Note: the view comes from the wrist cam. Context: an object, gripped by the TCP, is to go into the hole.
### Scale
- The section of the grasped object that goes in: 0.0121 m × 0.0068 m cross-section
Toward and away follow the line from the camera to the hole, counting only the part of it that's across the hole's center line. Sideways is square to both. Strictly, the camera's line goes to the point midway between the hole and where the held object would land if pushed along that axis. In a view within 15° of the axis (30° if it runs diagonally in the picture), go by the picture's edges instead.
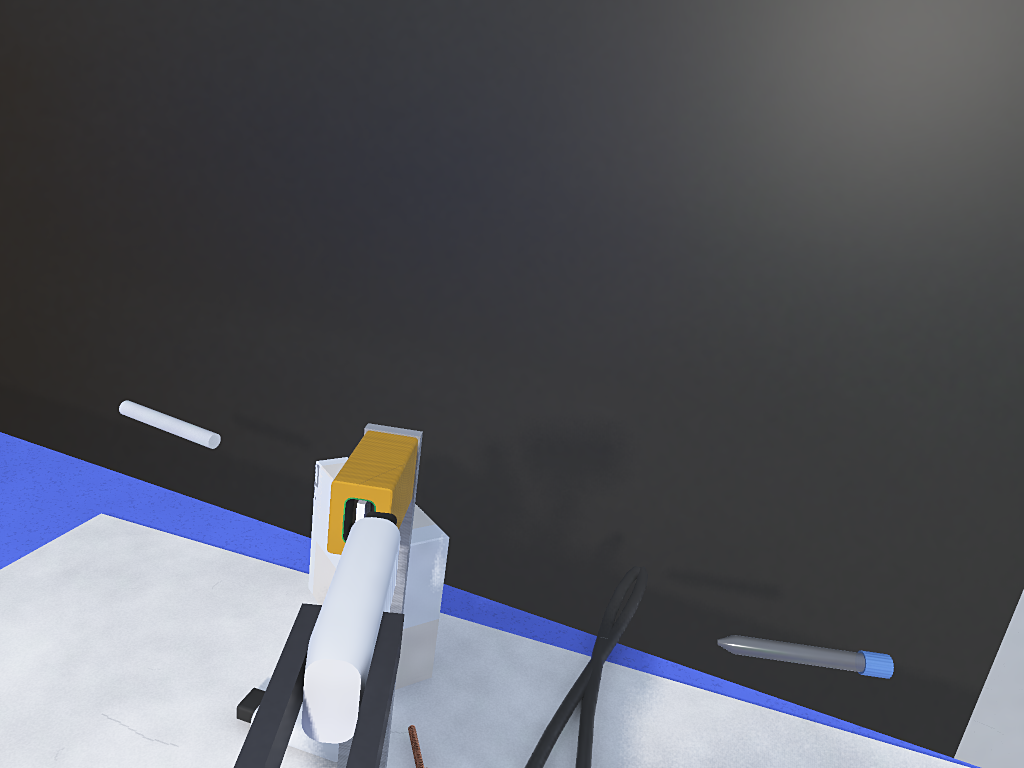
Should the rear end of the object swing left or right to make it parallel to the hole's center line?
left
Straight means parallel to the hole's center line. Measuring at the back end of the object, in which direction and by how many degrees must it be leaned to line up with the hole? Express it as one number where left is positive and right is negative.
+4.6°
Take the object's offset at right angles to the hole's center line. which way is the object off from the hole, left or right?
right
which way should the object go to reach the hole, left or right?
left
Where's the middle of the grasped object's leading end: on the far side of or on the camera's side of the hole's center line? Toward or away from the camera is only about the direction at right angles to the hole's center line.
camera's side
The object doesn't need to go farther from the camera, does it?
Yes, it does.
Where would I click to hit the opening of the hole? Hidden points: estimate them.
(358, 522)
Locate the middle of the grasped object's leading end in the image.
(379, 536)
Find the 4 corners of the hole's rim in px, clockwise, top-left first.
(346, 497), (375, 502), (371, 546), (342, 542)
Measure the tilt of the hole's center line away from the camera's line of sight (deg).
32.2
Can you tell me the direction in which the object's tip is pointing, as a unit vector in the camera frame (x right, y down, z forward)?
[-0.02, -0.32, 0.95]
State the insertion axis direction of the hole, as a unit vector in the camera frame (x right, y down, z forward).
[0.07, -0.31, 0.95]
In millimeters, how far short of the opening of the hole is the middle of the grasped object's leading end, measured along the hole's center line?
23.9 mm
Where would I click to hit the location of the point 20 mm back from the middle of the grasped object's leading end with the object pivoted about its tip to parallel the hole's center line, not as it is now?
(355, 588)
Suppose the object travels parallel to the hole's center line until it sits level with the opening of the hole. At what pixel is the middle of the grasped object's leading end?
(402, 488)
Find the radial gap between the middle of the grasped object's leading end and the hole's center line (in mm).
15.3
